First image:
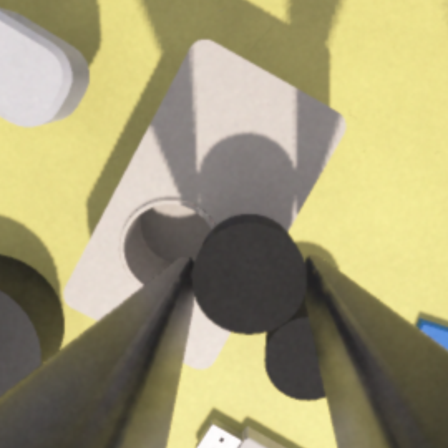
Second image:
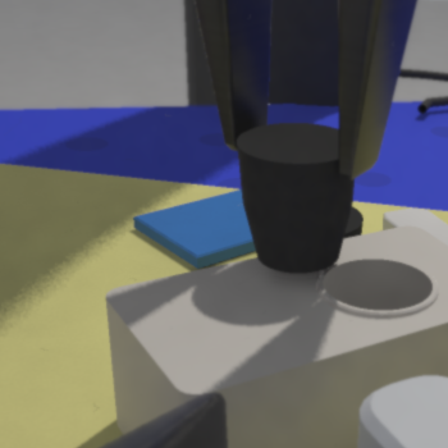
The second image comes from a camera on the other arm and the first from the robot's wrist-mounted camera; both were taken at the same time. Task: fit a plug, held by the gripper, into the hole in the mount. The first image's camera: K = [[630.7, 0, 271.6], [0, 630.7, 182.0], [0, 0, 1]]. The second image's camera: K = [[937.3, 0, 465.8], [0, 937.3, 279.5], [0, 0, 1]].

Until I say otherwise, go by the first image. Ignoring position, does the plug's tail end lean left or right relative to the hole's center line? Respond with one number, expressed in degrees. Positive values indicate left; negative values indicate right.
-1
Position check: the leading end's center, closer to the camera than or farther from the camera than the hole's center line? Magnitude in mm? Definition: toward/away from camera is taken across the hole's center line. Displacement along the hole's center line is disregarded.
closer, 5.3 mm
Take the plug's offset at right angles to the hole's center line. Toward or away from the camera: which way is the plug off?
Toward the camera
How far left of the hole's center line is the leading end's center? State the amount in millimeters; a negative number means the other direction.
-20.8
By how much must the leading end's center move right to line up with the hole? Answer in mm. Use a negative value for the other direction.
-20.8
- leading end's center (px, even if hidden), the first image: (248, 248)
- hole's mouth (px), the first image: (170, 249)
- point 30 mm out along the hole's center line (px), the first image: (154, 285)
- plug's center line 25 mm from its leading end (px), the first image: (249, 275)
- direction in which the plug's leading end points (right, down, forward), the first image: [-0.05, -0.15, 0.99]
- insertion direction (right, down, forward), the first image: [-0.04, -0.17, 0.98]
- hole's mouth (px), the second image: (378, 283)
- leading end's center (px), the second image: (298, 254)
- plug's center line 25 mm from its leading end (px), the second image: (297, 156)
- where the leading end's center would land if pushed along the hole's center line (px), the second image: (298, 260)
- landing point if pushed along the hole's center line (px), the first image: (248, 246)
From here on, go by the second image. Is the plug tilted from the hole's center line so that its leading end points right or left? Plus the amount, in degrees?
right, 1 degree
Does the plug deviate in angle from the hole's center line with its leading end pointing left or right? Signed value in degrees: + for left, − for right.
-1
